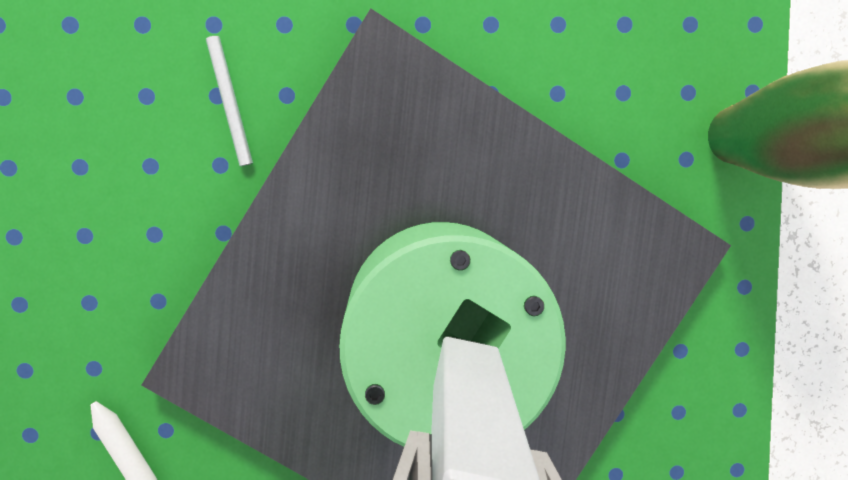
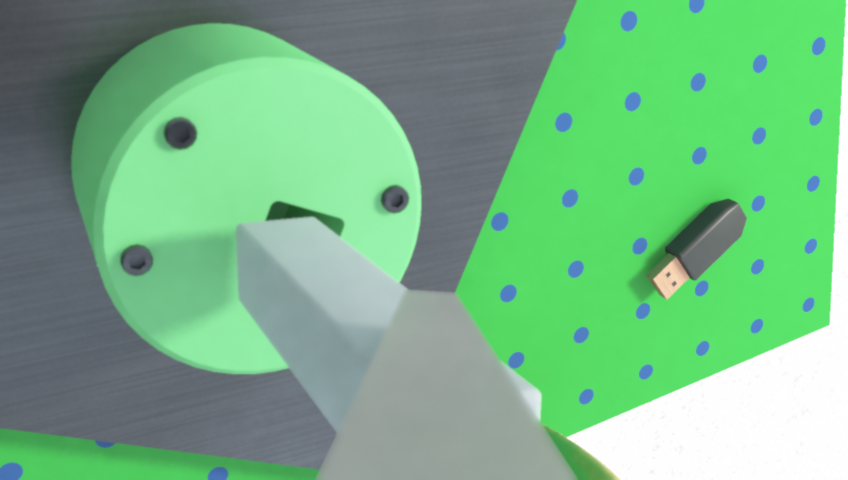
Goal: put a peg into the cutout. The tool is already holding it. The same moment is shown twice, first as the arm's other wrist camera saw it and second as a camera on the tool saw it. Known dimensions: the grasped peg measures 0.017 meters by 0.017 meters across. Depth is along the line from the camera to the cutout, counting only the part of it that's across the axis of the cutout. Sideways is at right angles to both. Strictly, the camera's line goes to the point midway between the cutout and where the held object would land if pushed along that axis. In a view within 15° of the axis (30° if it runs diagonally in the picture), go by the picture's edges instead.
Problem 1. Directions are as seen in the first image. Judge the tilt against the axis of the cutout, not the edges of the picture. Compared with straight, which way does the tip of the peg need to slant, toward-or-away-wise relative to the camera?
Toward the camera
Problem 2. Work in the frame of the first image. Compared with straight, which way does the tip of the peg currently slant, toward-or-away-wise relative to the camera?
Away from the camera
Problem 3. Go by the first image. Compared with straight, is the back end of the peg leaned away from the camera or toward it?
Toward the camera
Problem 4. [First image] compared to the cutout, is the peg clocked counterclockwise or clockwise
counterclockwise
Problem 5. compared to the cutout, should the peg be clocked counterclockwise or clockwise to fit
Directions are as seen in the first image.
clockwise
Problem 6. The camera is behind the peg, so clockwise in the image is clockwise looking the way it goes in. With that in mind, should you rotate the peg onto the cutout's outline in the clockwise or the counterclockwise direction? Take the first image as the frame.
Rotate it in the clockwise direction.
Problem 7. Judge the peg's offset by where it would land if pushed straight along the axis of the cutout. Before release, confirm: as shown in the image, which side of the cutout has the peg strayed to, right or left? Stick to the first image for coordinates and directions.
Left
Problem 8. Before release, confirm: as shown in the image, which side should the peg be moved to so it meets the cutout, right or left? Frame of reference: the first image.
Right
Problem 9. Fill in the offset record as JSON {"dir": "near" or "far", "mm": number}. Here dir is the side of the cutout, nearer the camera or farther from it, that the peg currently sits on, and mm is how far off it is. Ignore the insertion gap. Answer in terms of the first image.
{"dir": "far", "mm": 4.7}
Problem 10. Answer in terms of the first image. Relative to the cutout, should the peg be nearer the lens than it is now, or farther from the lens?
Nearer
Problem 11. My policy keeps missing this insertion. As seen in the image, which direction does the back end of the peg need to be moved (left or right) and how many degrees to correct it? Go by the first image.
Right, 4 degrees
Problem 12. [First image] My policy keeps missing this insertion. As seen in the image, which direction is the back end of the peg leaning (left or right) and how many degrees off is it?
Left, 4 degrees
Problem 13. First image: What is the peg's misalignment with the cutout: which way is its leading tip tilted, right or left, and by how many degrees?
Right, 4 degrees
